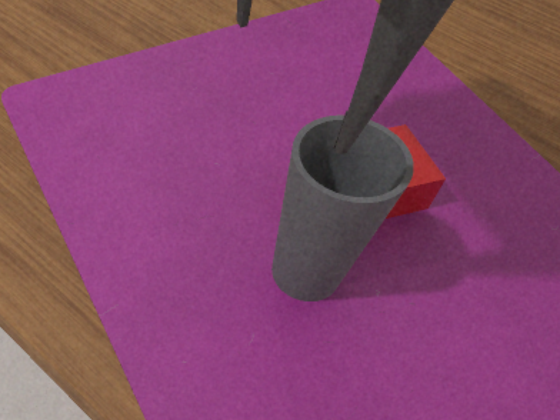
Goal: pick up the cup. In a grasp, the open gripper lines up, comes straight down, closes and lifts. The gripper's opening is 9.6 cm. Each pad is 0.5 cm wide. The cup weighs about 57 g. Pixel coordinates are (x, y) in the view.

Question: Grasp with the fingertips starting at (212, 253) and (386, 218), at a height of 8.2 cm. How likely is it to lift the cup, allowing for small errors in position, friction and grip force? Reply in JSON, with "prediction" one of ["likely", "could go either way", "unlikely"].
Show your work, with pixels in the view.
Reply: Way in: a finger hits the cup at (403, 182).
Answer: {"prediction": "unlikely"}
